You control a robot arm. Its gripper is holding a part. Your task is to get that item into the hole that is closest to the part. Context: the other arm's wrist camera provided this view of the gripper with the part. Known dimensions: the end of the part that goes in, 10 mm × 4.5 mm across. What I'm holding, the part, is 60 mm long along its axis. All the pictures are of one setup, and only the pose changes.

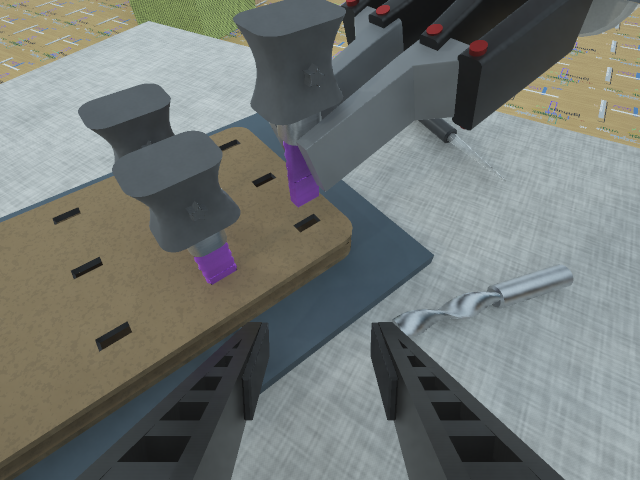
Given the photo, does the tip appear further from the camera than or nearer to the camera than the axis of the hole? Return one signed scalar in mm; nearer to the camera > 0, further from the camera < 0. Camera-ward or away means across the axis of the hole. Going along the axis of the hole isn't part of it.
0.0
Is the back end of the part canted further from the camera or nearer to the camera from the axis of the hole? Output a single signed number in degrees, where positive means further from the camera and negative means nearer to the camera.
0
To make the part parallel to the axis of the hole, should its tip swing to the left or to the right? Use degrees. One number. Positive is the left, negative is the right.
0
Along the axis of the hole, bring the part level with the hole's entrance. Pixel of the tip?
(307, 222)
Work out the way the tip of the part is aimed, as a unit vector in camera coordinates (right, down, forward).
[0.02, 0.62, 0.79]

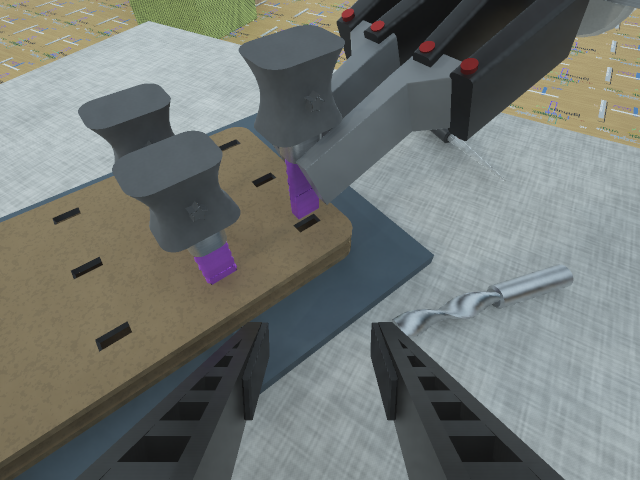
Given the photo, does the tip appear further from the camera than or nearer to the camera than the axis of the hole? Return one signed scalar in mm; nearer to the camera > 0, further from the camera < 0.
0.1
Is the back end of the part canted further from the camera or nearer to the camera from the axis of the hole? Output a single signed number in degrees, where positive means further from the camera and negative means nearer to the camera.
0
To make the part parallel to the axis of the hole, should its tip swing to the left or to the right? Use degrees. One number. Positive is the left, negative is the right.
0
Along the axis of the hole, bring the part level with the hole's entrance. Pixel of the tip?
(306, 223)
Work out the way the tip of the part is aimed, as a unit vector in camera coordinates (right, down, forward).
[0.02, 0.61, 0.79]

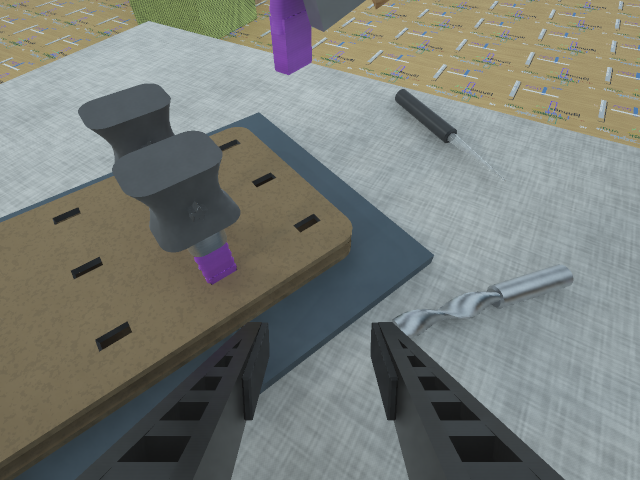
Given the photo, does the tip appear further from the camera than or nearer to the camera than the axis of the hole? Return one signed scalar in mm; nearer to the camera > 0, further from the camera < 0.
0.2
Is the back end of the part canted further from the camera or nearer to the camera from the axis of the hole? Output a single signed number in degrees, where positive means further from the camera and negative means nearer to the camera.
3
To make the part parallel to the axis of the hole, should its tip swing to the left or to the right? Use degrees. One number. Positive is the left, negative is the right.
-1
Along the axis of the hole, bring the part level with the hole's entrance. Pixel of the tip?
(306, 223)
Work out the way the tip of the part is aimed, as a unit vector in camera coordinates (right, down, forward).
[0.01, 0.65, 0.76]

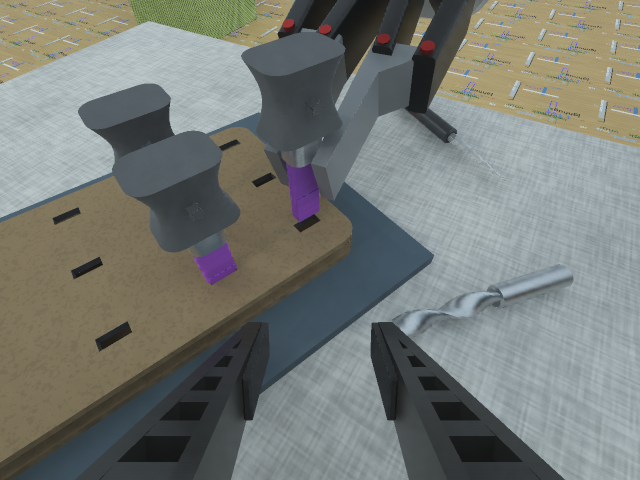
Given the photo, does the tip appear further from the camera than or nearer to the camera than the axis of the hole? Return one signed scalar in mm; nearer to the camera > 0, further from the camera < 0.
0.0
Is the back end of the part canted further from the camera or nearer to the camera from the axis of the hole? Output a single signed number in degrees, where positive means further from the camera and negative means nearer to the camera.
0
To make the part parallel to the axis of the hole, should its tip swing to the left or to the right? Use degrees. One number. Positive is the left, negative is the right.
0
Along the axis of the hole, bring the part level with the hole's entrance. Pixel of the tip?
(307, 222)
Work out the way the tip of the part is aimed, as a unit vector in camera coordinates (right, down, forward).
[0.02, 0.62, 0.79]

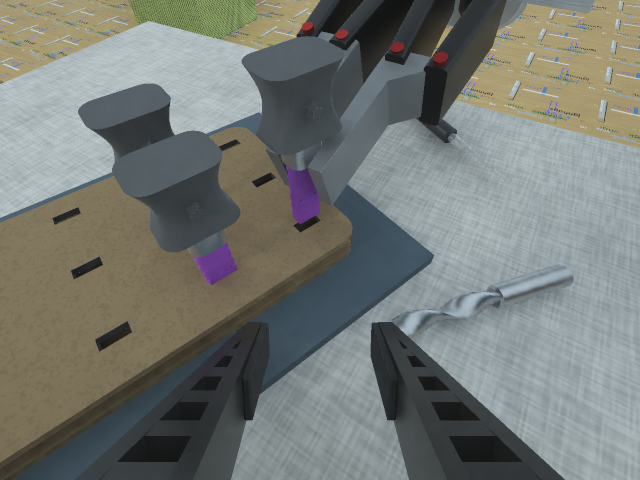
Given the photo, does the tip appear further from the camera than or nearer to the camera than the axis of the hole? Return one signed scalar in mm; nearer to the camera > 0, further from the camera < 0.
0.1
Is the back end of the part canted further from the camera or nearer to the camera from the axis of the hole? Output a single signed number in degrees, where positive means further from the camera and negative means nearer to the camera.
0
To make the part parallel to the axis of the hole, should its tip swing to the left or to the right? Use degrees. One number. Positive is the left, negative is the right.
0
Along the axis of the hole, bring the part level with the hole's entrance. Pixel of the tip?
(307, 223)
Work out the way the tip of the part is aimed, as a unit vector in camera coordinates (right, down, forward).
[0.02, 0.62, 0.79]
